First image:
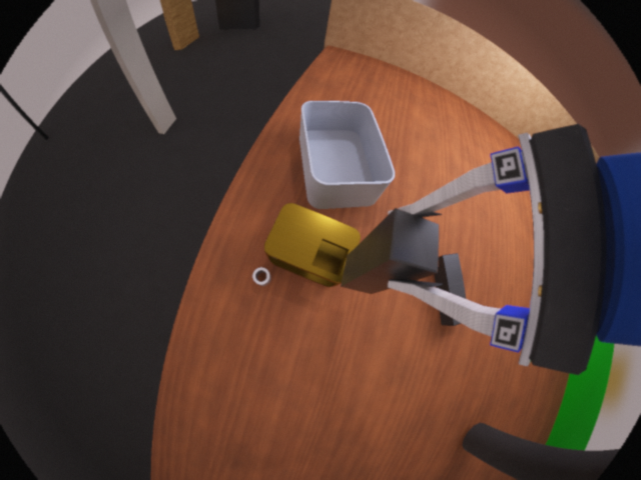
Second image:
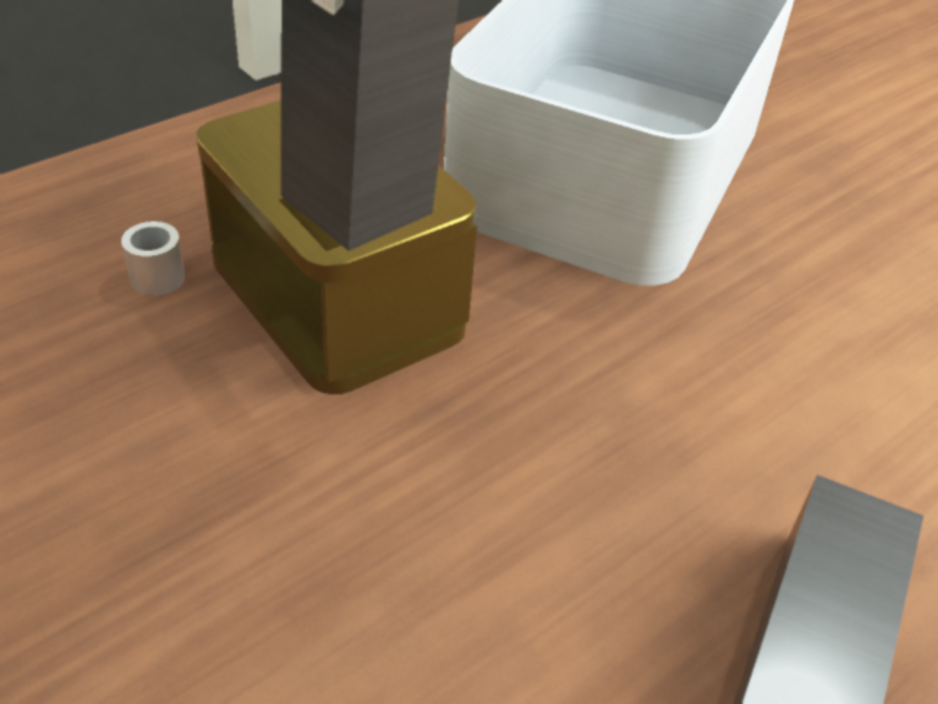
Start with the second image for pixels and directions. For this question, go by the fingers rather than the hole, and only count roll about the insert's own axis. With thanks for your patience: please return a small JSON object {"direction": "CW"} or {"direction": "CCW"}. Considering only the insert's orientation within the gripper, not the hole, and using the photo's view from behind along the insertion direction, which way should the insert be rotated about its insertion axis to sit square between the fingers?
{"direction": "CCW"}
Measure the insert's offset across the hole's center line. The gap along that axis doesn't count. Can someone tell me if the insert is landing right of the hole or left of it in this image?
It's landing right of it.
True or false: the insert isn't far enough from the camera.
True
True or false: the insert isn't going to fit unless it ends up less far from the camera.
False
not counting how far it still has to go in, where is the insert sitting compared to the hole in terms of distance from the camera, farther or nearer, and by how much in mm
nearer, 36 mm
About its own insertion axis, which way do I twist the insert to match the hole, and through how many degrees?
Clockwise, through 7.9 degrees.
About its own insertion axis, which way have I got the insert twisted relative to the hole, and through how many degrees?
Counterclockwise, through 7.9 degrees.
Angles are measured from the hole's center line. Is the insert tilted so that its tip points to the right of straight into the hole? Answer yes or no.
no
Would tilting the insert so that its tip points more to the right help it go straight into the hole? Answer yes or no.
yes
